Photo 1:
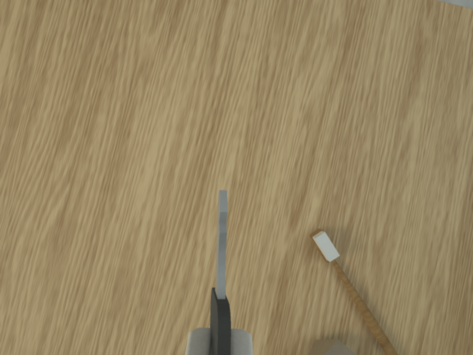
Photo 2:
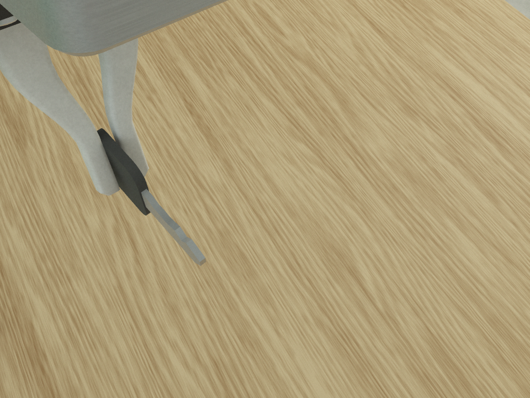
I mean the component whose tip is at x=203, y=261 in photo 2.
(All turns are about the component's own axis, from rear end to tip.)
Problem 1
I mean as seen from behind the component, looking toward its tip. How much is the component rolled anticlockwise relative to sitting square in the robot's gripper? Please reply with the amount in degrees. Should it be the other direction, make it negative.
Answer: -6
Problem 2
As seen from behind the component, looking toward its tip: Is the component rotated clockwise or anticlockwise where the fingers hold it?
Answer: clockwise
